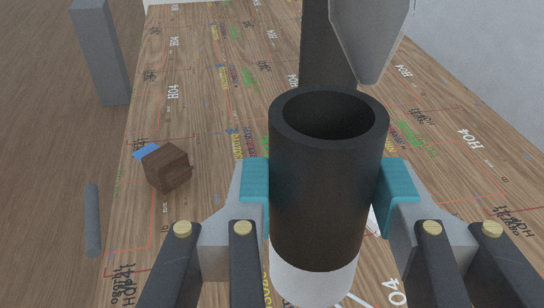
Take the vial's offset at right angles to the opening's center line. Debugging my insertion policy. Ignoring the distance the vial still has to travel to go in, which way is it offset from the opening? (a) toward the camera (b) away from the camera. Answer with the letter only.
b

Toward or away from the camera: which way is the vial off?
Away from the camera

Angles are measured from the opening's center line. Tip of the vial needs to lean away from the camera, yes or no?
Yes

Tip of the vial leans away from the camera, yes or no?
No

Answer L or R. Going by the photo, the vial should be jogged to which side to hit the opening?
L

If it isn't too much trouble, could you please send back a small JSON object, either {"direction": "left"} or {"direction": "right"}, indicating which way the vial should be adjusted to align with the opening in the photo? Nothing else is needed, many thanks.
{"direction": "left"}

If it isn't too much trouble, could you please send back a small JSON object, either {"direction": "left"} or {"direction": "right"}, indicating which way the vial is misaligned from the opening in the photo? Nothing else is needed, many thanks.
{"direction": "right"}

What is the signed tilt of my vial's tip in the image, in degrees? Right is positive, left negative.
7°

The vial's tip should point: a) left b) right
a

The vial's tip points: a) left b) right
b
